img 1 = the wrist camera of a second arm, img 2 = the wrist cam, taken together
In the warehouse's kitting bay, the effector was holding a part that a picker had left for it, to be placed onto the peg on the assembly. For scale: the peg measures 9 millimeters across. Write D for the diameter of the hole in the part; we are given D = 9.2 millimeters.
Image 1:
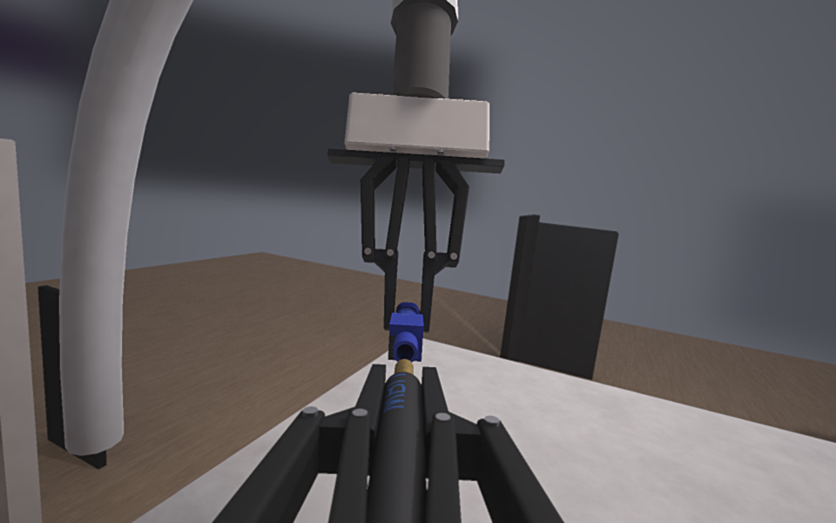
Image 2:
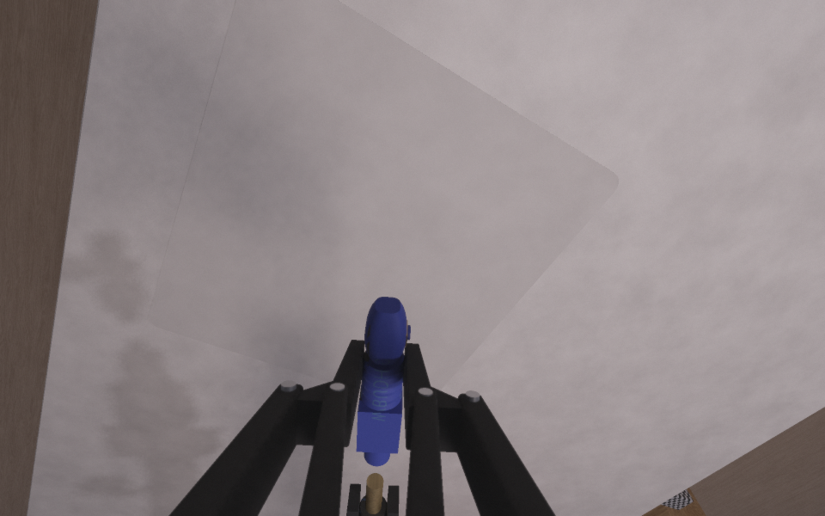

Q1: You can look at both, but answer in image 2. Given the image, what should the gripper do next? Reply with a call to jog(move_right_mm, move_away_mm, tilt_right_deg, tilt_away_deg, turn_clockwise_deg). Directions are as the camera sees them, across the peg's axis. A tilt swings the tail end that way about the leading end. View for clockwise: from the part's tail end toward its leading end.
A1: jog(0.0, 0.0, 0, 0, 0)
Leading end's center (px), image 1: (405, 352)
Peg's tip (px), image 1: (404, 368)
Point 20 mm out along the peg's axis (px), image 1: (405, 354)
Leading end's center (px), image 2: (377, 454)
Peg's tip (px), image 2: (375, 481)
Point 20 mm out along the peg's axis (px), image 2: (376, 457)
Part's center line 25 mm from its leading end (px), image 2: (379, 420)
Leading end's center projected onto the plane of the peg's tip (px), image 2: (375, 481)
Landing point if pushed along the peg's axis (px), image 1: (404, 368)
